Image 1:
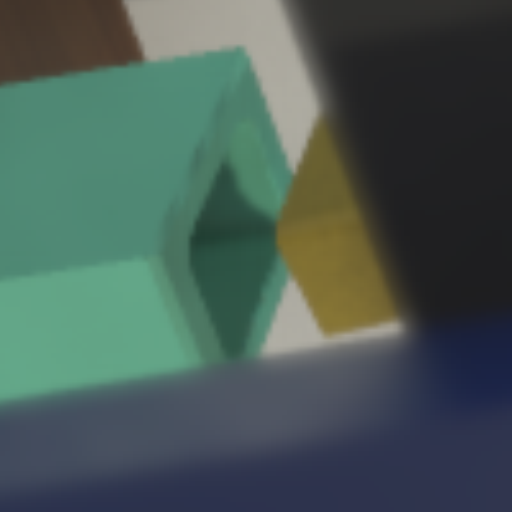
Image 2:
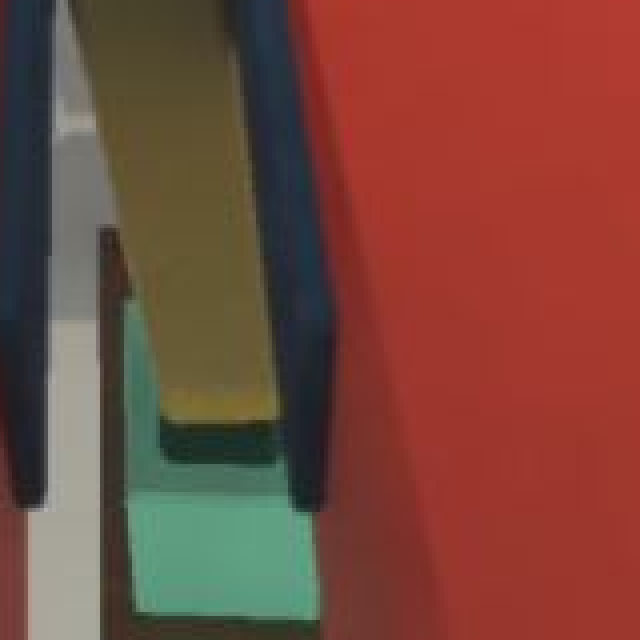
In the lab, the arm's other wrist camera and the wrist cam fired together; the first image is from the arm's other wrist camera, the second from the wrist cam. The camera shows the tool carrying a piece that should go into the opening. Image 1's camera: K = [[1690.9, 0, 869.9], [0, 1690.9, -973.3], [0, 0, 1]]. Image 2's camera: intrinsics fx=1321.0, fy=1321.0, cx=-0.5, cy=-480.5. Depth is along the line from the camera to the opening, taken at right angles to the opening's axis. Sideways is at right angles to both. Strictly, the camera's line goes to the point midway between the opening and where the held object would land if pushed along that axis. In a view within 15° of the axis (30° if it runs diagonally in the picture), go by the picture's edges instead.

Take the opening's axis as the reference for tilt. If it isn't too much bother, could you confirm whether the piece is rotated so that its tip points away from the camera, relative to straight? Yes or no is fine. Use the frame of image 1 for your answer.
Yes
